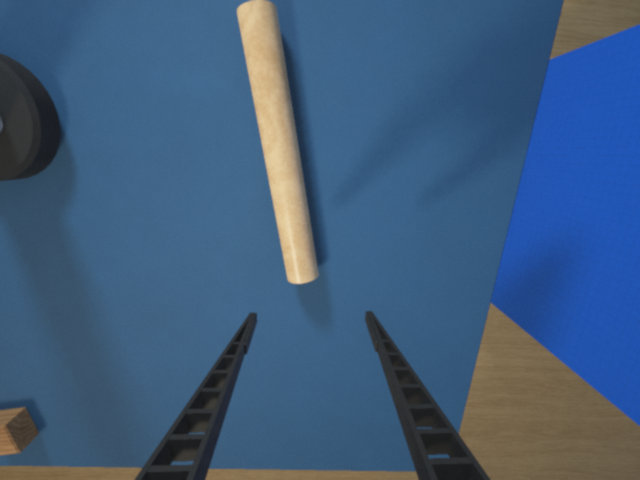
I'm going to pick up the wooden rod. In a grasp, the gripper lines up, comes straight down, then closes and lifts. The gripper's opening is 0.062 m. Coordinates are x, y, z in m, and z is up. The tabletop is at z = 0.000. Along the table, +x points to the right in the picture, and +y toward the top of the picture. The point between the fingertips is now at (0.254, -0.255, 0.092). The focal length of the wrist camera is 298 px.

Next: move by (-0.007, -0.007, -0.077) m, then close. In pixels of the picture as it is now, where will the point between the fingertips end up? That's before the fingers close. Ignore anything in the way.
(303, 274)

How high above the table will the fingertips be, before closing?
0.015 m

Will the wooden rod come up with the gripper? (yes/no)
yes

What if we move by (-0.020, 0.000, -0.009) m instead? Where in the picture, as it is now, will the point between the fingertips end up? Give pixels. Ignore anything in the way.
(277, 309)

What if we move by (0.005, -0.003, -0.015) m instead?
(319, 307)
